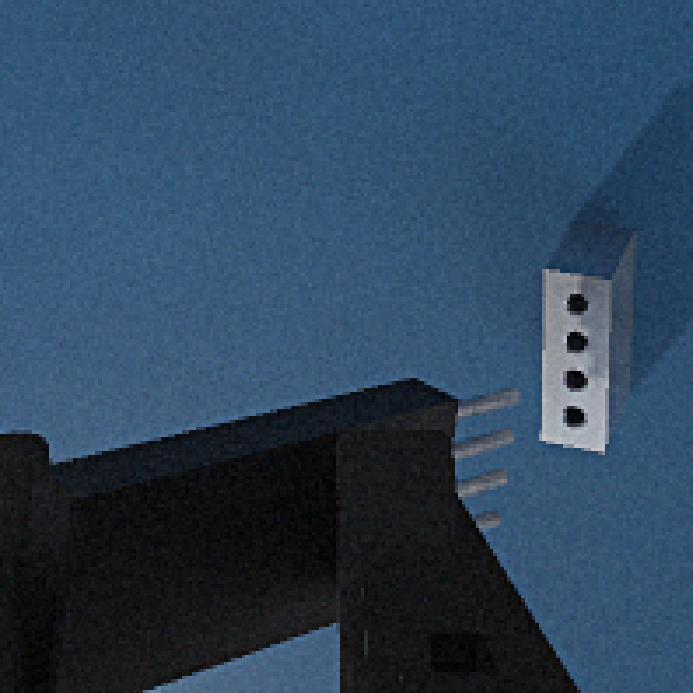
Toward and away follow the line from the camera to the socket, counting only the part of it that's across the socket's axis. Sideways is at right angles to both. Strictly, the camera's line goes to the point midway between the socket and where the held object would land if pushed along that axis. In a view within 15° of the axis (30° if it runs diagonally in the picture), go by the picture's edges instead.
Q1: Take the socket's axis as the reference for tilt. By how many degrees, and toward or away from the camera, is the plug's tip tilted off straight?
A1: 4 degrees, away from the camera.

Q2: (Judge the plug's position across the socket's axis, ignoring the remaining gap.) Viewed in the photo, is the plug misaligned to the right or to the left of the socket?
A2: Left

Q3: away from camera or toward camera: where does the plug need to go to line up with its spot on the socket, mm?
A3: toward camera, 5.4 mm

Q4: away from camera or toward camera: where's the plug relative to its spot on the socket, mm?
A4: away from camera, 5.4 mm

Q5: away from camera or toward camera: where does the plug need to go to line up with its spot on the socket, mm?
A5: toward camera, 5.4 mm

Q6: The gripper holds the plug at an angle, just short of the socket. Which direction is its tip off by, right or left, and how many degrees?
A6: Right, 28 degrees

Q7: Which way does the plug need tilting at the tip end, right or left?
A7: Left

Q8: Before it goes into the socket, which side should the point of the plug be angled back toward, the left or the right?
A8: It should be angled back toward the left.
